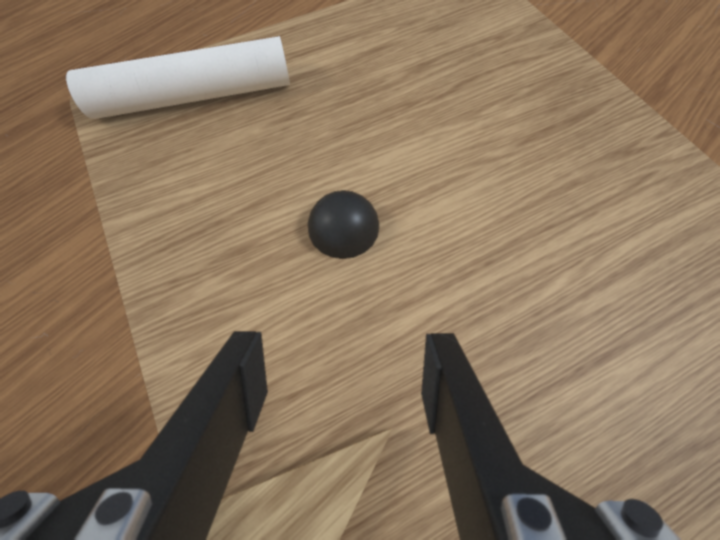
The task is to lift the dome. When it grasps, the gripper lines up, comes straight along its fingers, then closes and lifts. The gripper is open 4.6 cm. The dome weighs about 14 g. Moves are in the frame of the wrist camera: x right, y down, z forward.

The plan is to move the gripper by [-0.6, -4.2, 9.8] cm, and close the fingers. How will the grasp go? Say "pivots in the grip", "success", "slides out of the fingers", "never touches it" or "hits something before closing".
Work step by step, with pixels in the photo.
Open fingertips: [300, 243] and [382, 243]
Their height above the table: 1.5 cm
Way in: clear.
Between the pads: nothing. They close 0.2 cm short of it.
Answer: never touches it
